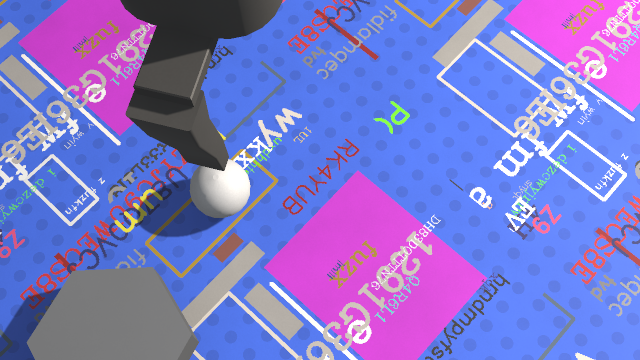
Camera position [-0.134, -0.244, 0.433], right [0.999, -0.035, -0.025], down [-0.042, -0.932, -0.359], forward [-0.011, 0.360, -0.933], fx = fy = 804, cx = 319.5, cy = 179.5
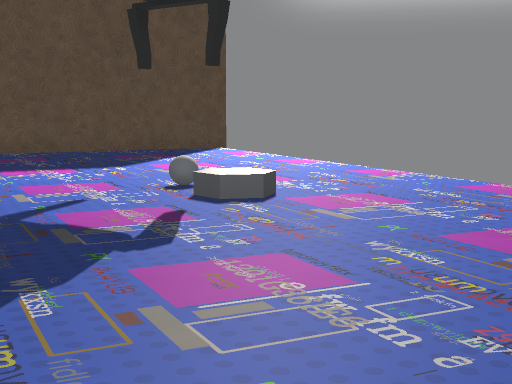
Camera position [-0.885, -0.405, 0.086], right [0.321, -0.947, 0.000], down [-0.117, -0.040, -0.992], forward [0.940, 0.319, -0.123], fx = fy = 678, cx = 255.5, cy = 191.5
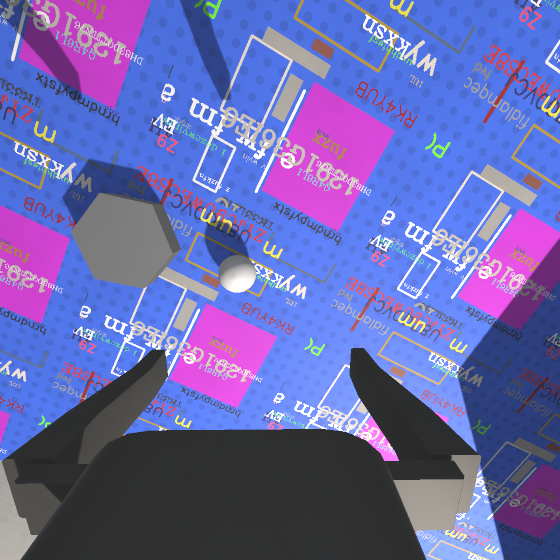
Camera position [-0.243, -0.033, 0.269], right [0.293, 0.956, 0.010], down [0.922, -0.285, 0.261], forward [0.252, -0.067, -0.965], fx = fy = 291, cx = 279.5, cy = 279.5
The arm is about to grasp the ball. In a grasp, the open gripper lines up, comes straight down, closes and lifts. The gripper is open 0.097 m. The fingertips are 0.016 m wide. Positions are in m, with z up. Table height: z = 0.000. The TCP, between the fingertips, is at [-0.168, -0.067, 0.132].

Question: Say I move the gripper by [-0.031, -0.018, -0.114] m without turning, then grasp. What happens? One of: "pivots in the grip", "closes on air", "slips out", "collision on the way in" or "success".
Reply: success
